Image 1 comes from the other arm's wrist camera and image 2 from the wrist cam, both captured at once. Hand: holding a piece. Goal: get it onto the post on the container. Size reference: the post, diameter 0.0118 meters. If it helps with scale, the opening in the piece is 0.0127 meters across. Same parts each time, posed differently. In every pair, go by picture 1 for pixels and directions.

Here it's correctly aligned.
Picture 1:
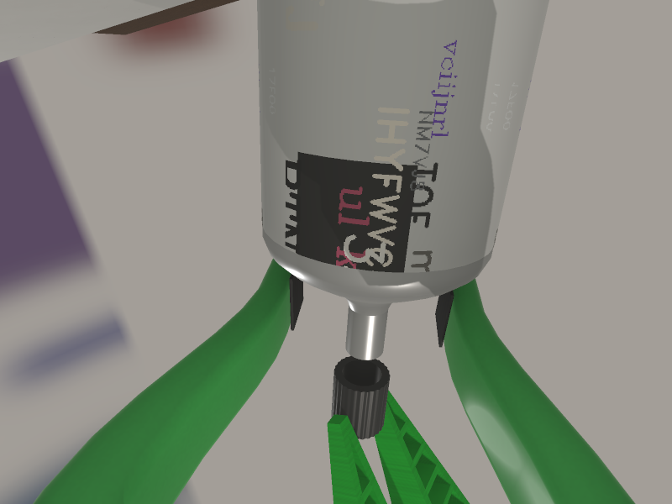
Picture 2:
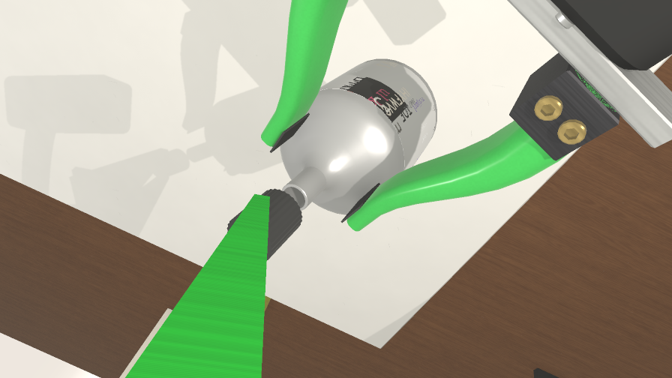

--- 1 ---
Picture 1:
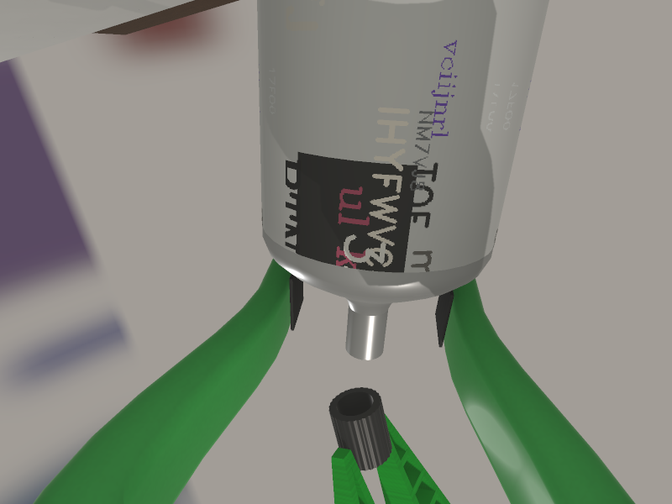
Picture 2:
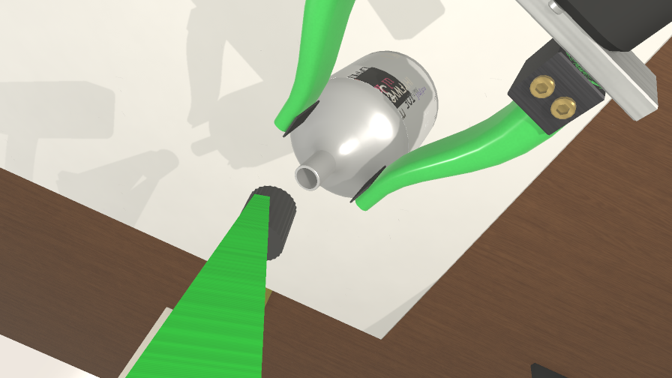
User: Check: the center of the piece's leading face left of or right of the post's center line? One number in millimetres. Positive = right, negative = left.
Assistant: -1.4

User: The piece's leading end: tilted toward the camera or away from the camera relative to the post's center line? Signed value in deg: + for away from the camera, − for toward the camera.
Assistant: 7

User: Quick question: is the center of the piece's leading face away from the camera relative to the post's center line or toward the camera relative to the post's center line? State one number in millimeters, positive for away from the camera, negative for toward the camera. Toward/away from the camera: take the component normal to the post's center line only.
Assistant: 0.7
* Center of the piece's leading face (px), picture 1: [354, 403]
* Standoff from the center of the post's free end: 23.2 mm

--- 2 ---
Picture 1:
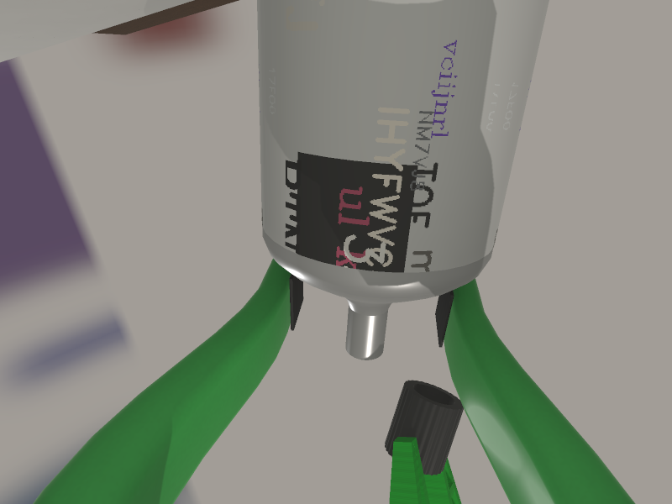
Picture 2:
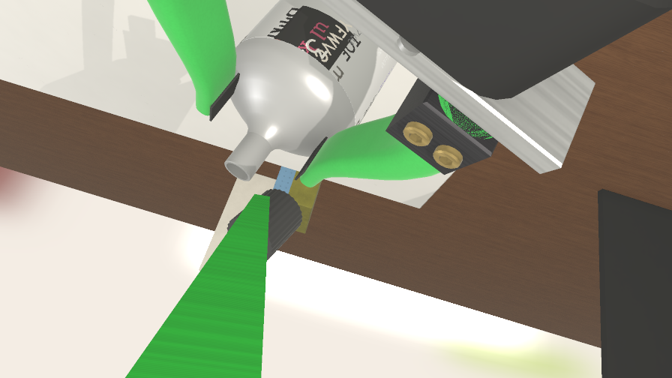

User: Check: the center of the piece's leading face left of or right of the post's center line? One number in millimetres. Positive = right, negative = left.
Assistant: 22.5

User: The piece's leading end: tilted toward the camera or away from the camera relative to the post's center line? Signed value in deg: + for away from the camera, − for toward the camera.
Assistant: 23

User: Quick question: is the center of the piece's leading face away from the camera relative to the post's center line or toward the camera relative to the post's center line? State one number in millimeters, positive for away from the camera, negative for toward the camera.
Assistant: -6.9
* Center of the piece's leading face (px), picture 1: [433, 394]
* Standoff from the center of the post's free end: 6.5 mm

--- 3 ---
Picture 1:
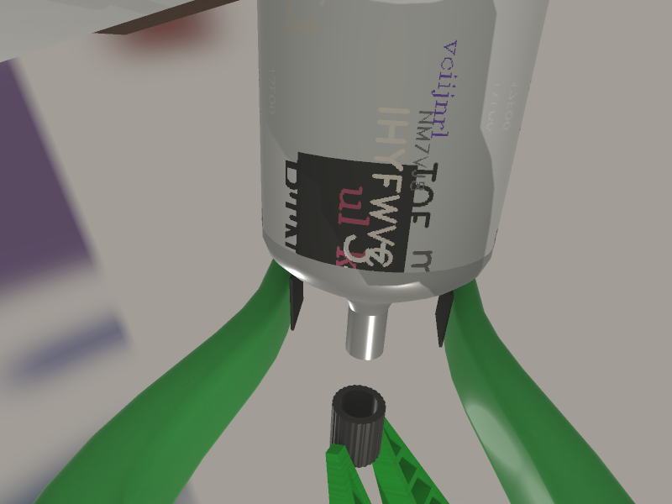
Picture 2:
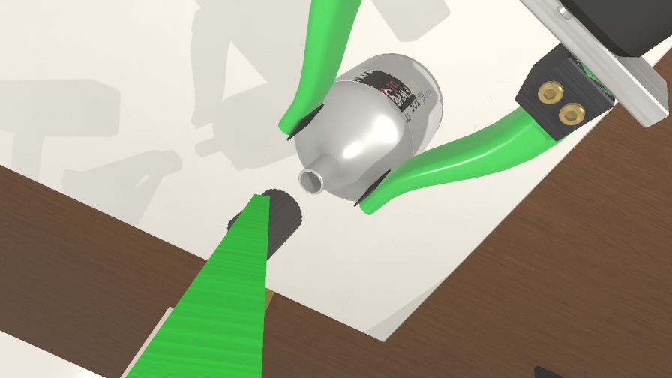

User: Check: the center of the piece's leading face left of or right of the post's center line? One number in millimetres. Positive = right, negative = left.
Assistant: 0.0

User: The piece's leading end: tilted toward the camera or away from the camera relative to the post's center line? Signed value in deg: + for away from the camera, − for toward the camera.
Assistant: 0

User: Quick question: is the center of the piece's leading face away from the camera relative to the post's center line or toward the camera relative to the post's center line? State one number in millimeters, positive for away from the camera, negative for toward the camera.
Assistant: 0.0
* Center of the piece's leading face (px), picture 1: [359, 403]
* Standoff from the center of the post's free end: 22.3 mm
